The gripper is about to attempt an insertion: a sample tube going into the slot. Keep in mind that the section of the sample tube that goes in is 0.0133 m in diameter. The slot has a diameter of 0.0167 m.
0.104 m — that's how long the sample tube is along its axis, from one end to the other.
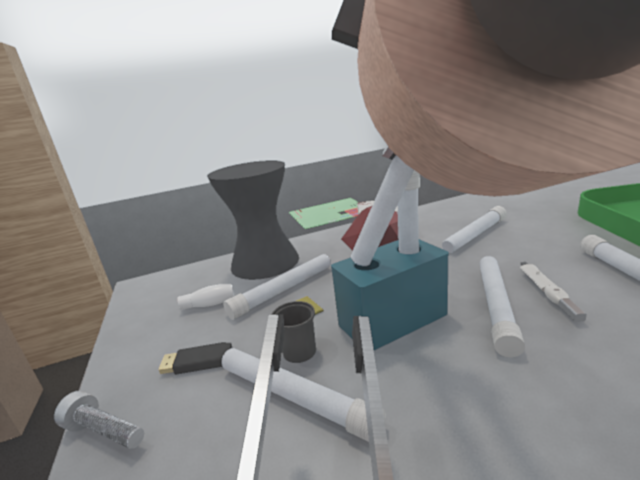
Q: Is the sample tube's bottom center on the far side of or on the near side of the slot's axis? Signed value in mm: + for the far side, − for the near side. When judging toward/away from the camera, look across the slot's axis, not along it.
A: 0.5
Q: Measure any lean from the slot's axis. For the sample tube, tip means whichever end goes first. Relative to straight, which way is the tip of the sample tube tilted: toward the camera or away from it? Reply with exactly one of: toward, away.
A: away
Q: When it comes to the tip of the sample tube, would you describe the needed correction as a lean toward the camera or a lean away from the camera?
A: Toward
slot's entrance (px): (366, 263)
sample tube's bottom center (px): (360, 260)
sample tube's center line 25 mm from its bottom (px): (374, 229)
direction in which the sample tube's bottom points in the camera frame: [-0.29, 0.80, 0.52]
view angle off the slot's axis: 62.4°
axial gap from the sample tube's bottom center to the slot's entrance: 2.8 mm
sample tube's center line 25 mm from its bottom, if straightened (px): (357, 225)
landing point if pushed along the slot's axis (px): (360, 263)
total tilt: 25.9°
